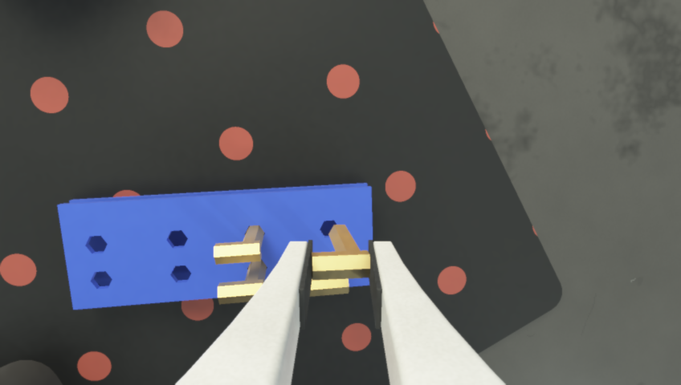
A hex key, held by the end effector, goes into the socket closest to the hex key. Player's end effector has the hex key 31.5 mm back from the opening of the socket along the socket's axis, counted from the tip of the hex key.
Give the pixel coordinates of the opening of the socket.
(329, 228)

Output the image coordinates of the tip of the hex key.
(339, 233)

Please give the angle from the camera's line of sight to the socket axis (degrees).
15°

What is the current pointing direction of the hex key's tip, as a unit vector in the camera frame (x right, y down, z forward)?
[-0.13, -0.16, 0.98]

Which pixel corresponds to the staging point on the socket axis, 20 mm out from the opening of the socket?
(334, 241)

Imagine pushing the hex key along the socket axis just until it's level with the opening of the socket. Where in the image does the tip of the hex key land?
(331, 215)

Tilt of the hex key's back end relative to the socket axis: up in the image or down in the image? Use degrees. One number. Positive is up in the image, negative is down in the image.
0

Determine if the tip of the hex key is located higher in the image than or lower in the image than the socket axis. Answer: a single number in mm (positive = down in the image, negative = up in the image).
-6.1

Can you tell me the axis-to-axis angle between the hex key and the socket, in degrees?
1°
